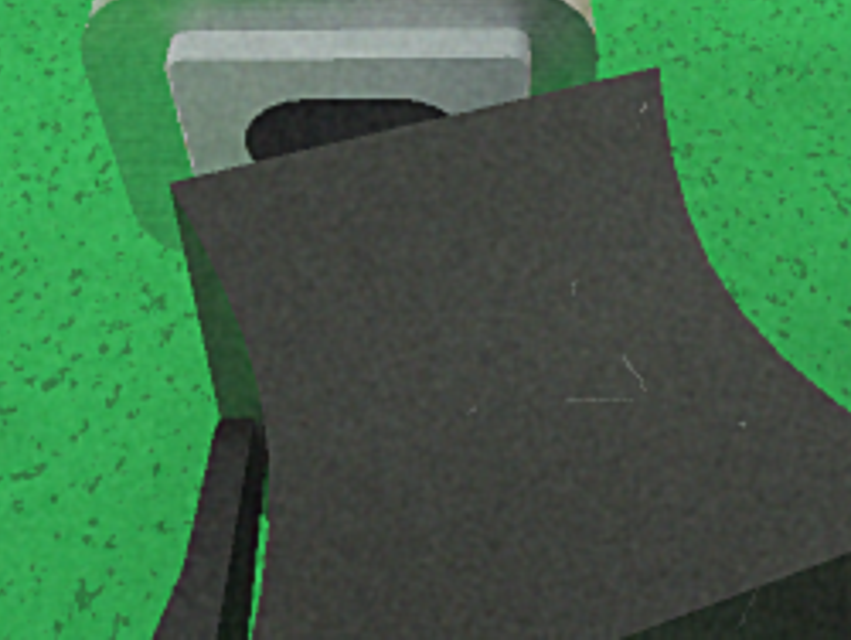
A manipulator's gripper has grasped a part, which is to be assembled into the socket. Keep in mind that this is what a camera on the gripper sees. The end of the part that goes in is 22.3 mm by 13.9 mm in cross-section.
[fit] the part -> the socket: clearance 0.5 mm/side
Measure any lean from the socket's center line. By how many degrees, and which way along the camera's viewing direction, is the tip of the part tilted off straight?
12.3° away from the camera
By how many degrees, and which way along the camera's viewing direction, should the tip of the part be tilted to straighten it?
12.3° toward the camera
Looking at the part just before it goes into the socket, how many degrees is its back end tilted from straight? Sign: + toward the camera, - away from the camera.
+12.3°
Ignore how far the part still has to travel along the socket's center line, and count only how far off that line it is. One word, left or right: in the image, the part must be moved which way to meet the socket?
left
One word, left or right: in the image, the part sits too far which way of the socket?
right
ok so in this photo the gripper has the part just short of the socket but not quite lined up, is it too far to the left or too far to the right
too far to the right
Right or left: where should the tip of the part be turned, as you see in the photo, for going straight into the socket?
right
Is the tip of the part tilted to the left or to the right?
The tip is tilted to the left.
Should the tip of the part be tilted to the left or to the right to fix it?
The tip should be tilted to the right.
